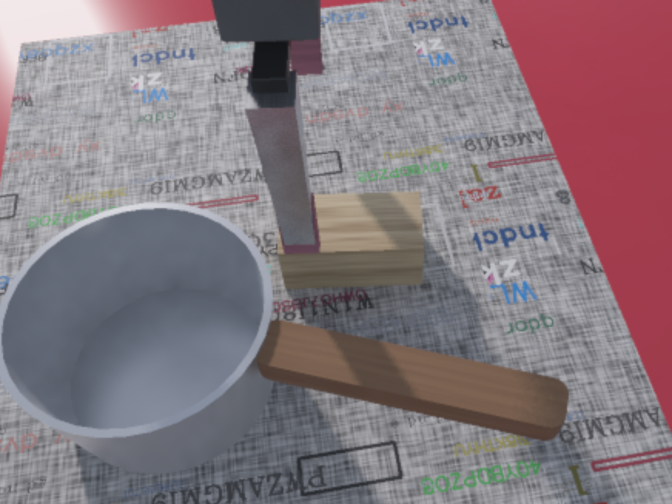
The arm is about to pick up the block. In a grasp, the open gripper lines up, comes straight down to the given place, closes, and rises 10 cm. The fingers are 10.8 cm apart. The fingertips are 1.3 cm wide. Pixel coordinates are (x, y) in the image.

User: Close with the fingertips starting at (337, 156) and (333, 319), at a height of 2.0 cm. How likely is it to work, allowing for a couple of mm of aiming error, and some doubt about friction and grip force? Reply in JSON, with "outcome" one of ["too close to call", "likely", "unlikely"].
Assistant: {"outcome": "likely"}
